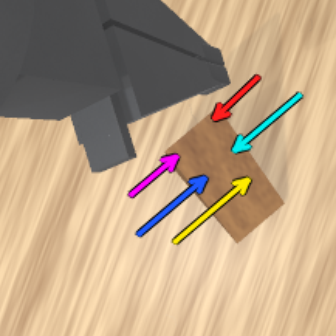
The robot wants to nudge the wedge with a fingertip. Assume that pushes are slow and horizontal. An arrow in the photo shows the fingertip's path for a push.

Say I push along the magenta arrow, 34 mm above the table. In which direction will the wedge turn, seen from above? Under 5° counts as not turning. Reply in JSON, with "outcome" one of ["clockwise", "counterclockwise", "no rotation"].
{"outcome": "clockwise"}
